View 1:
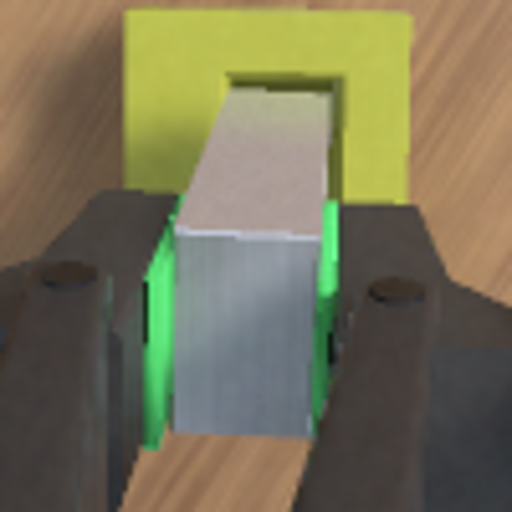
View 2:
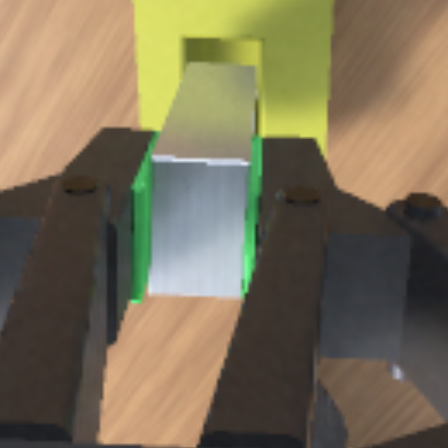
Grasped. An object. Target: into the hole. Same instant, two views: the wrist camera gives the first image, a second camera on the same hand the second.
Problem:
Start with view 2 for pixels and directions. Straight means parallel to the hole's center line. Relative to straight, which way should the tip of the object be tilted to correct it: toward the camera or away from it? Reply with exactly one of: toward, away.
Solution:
toward
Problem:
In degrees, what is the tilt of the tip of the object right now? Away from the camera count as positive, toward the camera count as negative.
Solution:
+10°
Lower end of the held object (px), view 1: [277, 166]
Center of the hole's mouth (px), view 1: [282, 160]
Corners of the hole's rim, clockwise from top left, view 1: [228, 79], [337, 80], [334, 239], [227, 238]
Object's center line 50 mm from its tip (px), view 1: [245, 327]
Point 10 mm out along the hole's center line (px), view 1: [281, 171]
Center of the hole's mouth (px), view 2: [223, 90]
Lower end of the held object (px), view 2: [221, 113]
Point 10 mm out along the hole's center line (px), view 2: [218, 112]
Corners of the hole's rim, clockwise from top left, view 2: [185, 39], [260, 42], [259, 139], [188, 136]
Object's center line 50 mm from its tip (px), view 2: [199, 223]
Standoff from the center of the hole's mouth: 0.93 cm
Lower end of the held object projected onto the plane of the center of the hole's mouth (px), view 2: [225, 93]
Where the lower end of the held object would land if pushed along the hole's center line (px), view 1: [278, 155]
